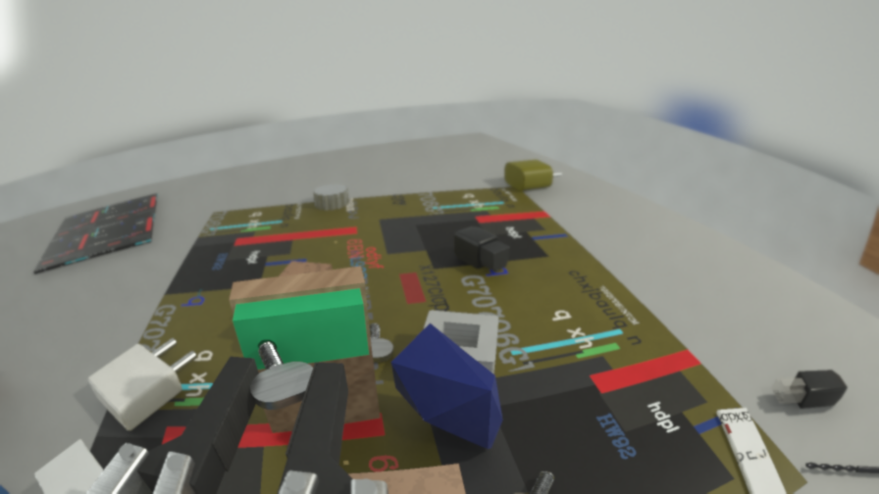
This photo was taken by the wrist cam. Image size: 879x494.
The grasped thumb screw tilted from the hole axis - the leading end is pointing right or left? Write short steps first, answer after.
Leading end at [266, 349]
20 mm back along its center line: [285, 387]
If it were straight, that would be at [264, 392]
The difference has a component of 20.7 px right
At about 3.39 px/mm, that's 20.7 / 3.39 = 6.1 mm
Its rear end leans asin(6.1 / 20) = 18° that way, so its leading end points left
Final answer: Left
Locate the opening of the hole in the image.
[267, 347]
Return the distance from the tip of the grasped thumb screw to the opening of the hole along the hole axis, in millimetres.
1.0
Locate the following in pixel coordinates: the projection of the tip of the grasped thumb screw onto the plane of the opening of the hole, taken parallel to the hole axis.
[266, 347]
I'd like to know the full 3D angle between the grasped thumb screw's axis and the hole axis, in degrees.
18
